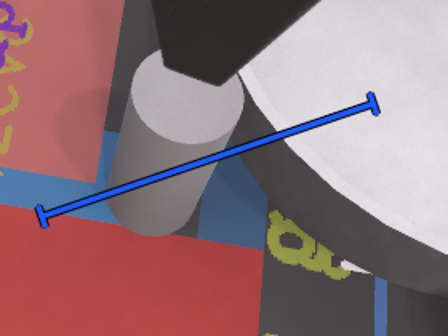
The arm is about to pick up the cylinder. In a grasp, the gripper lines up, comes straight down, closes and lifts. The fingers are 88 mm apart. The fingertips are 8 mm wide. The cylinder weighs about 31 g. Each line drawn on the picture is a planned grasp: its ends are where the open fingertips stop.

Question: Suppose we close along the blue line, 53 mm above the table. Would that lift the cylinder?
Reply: No.
